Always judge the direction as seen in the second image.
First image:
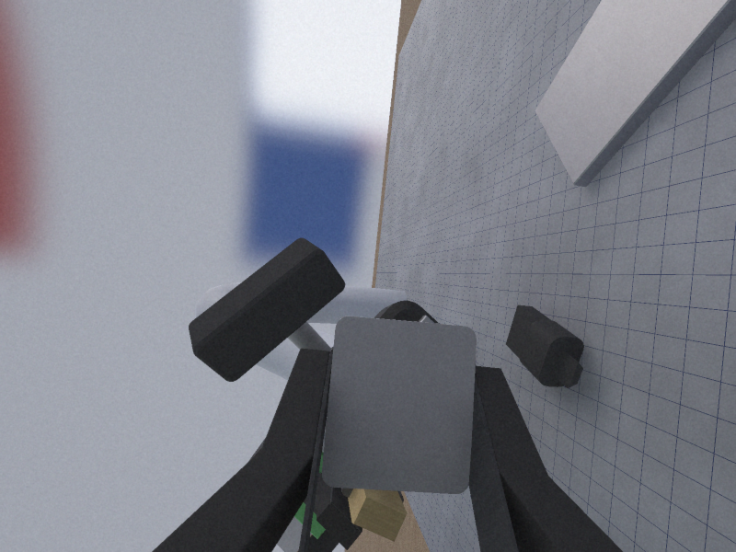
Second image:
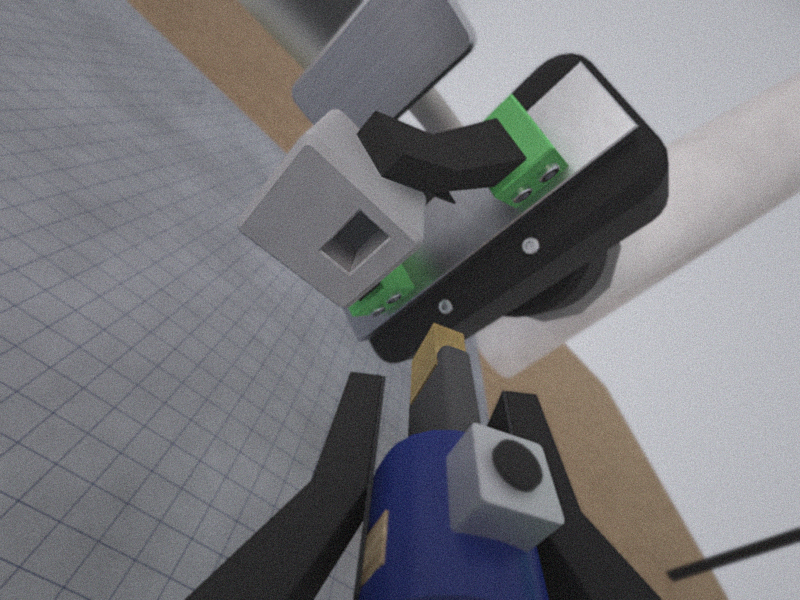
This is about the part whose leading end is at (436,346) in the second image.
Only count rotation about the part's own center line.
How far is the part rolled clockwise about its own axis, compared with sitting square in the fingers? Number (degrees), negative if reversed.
+16
